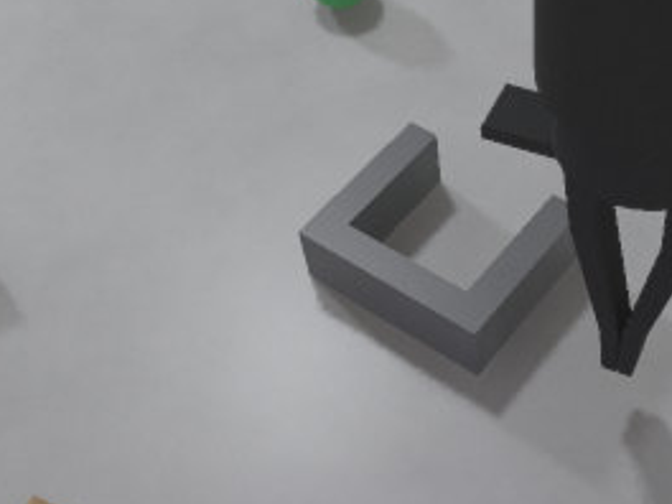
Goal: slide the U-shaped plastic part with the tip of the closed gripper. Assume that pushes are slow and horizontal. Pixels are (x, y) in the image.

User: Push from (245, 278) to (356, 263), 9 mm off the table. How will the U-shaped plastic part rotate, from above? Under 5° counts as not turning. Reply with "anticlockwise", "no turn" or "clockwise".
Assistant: clockwise
